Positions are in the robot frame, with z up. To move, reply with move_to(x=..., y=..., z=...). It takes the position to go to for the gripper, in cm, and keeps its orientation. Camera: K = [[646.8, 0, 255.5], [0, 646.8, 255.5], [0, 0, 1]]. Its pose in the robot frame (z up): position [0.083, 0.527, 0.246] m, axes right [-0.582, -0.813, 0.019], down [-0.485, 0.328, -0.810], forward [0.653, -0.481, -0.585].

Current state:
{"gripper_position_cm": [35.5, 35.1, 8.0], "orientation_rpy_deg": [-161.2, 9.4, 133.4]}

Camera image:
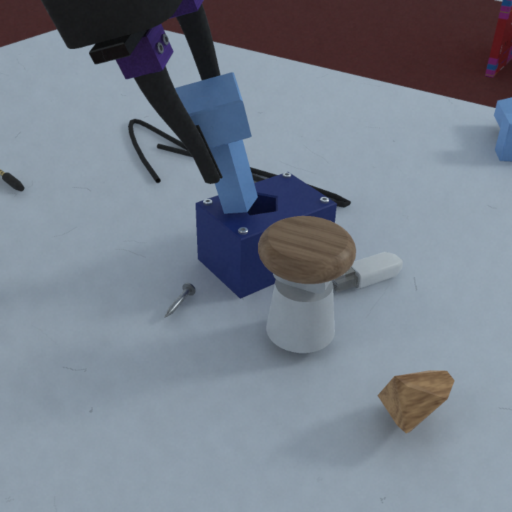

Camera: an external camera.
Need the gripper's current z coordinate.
8.0 cm
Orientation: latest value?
[-161.2, 9.4, 133.4]
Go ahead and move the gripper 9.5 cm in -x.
move_to(x=26.0, y=35.1, z=8.0)
